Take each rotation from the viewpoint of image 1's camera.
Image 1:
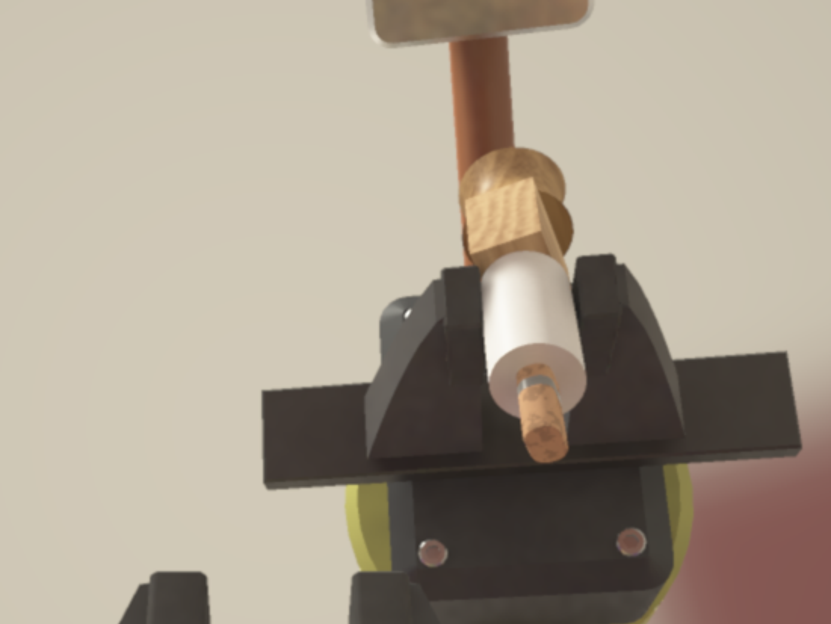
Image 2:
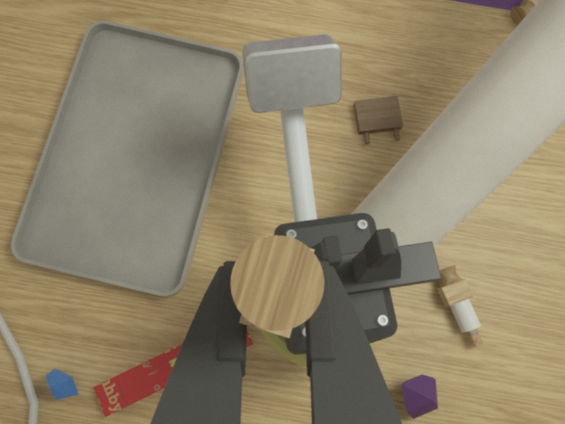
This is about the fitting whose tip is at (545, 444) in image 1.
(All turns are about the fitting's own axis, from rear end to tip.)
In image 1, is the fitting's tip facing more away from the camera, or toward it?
Toward

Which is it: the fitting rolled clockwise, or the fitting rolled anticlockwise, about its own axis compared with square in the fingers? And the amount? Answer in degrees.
16.7 degrees anticlockwise
